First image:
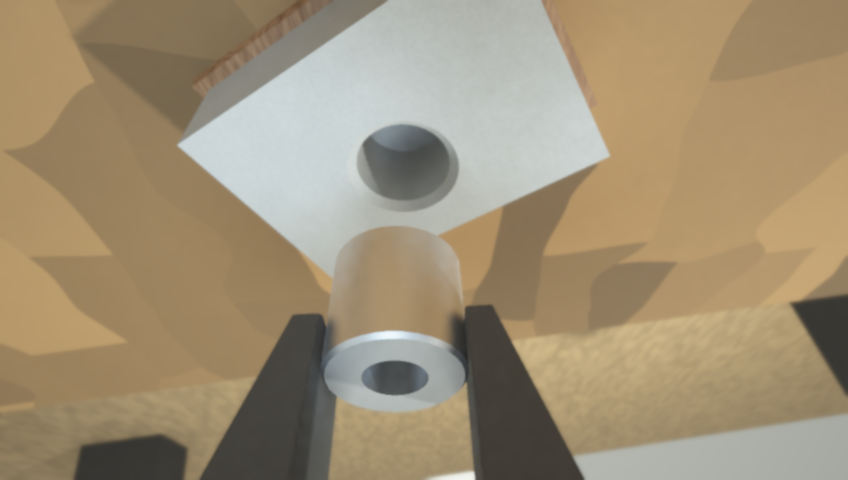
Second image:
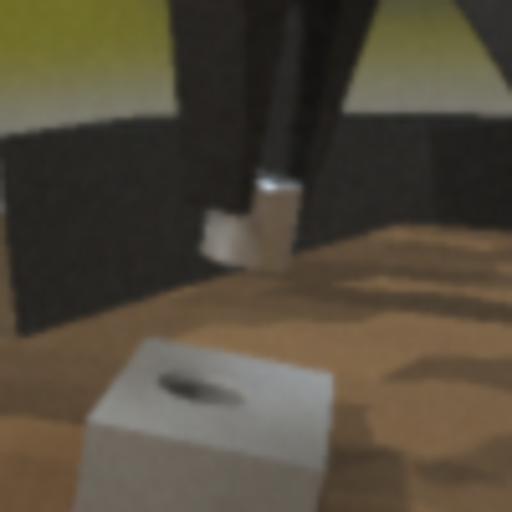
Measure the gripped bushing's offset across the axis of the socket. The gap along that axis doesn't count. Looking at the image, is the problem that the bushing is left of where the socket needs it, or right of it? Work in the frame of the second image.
It's right of it.
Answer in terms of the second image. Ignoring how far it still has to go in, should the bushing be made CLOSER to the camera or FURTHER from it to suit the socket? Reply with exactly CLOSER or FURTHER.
FURTHER
